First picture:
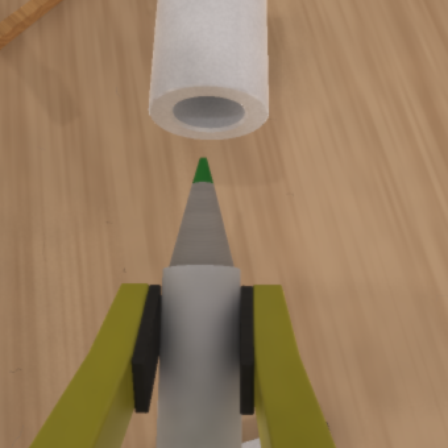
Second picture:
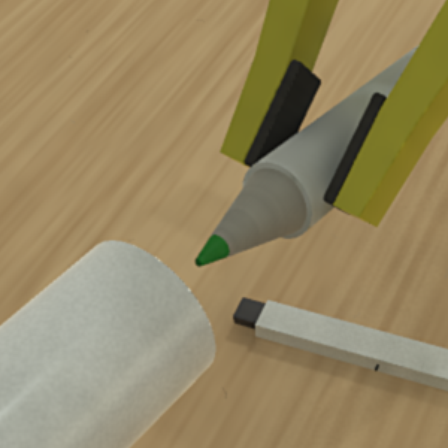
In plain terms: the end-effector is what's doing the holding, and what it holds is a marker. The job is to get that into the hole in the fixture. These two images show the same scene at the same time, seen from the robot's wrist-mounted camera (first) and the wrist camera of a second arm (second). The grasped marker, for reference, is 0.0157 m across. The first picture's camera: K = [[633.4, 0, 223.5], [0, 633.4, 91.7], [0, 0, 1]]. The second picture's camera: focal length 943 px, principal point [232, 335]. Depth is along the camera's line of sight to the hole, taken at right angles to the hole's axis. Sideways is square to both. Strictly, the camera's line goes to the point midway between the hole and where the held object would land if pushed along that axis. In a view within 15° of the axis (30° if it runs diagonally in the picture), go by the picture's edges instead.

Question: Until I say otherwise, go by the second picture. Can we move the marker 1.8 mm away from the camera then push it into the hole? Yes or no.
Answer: No. Swing the marker's tail end 4 deg up in the image and 6 deg towards the camera, pivoting on its leading end. Then make that move, and slide it straight in.

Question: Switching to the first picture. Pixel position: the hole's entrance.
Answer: [208, 115]

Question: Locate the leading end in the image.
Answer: [203, 158]

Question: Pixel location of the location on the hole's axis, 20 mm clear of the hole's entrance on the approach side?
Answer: [206, 199]

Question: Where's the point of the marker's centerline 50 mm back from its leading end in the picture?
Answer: [199, 417]

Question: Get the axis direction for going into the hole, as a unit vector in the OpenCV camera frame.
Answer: [0.02, -0.87, 0.49]

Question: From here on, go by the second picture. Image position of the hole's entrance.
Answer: [152, 307]

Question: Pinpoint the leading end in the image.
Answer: [198, 263]

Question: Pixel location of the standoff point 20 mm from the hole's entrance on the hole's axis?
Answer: [225, 239]

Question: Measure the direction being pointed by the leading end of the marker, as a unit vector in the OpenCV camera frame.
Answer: [-0.60, 0.54, -0.59]

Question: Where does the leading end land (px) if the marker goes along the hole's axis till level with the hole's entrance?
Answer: [155, 302]

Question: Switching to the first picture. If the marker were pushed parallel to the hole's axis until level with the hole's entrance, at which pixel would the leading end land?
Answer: [204, 111]
